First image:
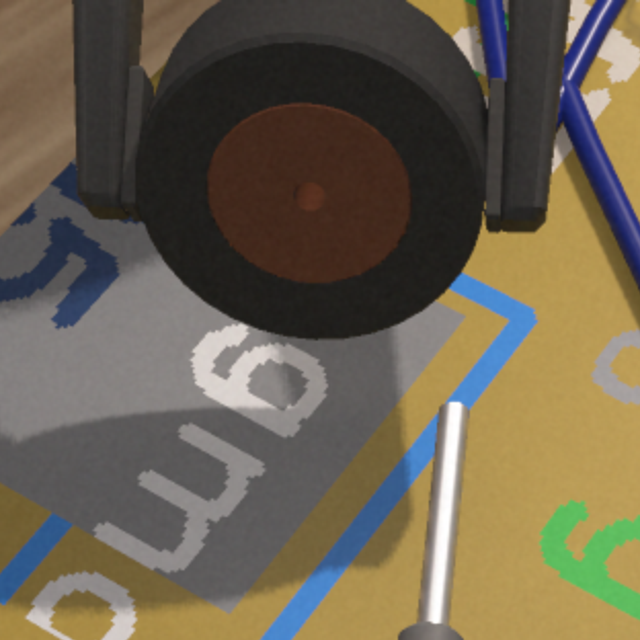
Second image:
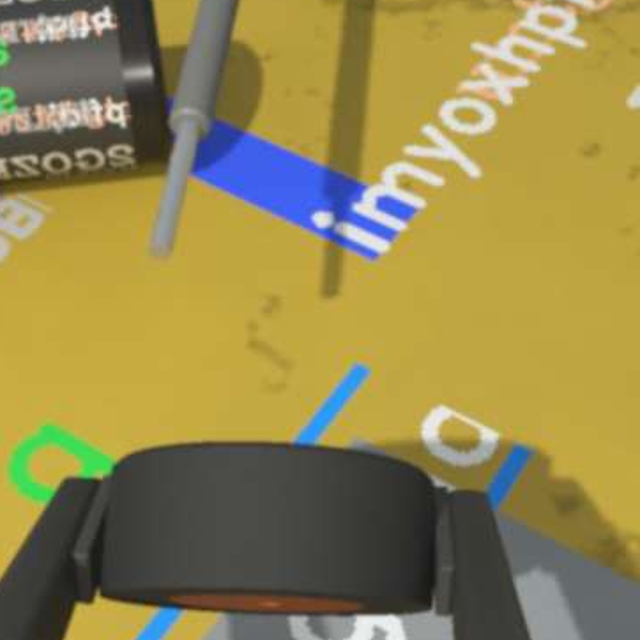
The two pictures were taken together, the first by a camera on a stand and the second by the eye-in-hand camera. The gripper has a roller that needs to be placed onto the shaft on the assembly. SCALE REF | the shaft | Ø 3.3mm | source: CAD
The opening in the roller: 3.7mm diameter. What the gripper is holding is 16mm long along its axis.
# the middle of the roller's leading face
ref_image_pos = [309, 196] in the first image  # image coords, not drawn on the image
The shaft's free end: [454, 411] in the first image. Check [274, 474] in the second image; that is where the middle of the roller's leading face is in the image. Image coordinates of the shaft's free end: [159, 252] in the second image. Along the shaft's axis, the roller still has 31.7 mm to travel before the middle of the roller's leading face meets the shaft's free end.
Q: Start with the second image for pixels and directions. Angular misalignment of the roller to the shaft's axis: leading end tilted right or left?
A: left

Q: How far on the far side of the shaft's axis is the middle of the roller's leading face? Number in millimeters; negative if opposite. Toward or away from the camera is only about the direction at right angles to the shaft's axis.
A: 1.5

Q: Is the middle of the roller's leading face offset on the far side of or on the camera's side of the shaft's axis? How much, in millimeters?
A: far side, 1.5 mm

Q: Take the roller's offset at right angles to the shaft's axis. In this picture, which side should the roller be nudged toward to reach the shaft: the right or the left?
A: It should be nudged toward the left.

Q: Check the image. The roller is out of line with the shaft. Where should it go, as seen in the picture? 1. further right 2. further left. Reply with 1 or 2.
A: 2

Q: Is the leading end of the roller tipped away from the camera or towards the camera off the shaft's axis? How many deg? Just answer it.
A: towards, 21°

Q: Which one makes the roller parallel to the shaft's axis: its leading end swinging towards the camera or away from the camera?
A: away

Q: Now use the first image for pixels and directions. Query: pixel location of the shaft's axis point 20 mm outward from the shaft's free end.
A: [469, 259]

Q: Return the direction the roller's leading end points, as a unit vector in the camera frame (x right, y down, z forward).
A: [-0.01, 0.59, -0.80]

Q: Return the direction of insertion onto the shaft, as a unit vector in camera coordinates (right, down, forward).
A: [-0.06, 0.85, -0.53]

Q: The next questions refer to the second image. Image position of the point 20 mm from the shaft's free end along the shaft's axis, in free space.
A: [132, 365]

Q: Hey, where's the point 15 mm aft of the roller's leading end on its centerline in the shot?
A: [267, 597]

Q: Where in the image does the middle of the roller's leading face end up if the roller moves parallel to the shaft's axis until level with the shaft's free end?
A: [298, 285]

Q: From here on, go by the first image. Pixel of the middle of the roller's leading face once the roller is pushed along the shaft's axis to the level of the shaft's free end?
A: [275, 427]
